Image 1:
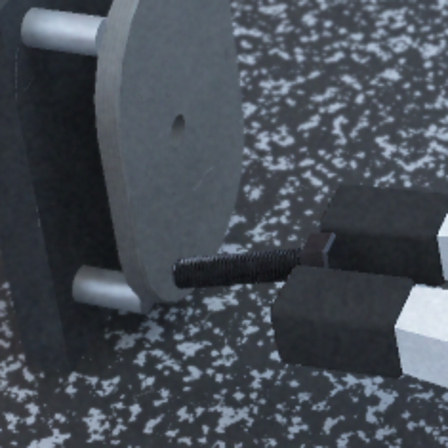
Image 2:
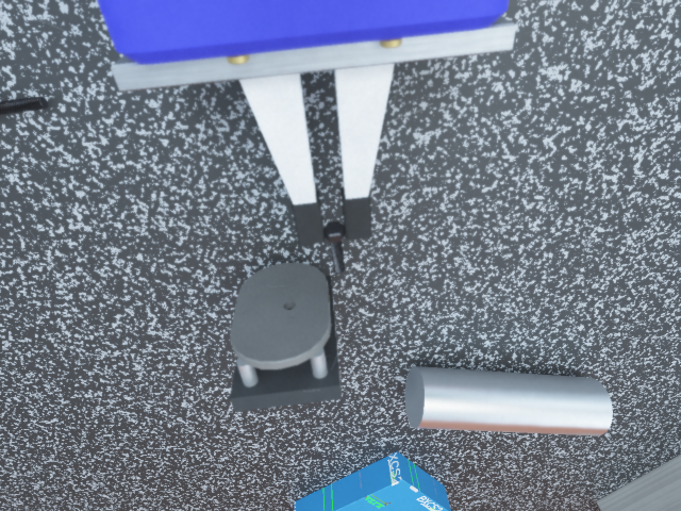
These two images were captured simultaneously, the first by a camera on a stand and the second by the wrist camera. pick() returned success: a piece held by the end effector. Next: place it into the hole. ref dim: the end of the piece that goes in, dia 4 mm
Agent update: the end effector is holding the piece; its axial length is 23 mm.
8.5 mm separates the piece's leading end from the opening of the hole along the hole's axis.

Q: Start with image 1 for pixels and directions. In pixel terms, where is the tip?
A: (179, 273)
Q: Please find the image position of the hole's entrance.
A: (177, 130)
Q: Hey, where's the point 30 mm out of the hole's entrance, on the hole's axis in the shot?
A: (386, 163)
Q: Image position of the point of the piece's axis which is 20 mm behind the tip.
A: (318, 263)
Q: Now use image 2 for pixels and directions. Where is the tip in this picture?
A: (339, 270)
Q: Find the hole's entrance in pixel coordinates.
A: (289, 305)
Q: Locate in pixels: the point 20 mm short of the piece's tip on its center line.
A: (334, 233)
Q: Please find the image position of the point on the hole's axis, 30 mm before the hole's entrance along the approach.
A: (274, 235)
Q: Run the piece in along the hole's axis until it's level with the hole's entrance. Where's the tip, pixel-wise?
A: (341, 288)
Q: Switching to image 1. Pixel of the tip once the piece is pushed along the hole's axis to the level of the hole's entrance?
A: (118, 262)
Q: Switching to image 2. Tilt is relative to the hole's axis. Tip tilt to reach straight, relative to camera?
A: 16° toward the camera.
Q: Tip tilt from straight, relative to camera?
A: 16° away from the camera.
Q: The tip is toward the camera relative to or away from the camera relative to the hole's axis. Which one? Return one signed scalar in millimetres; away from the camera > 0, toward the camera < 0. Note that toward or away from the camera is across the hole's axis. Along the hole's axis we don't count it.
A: 4.6
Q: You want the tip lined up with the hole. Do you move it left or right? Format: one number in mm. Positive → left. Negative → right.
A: 20.1
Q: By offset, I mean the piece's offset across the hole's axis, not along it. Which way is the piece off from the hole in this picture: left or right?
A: right
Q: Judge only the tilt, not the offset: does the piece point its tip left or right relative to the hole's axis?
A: Right
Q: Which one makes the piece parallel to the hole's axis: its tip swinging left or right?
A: Left
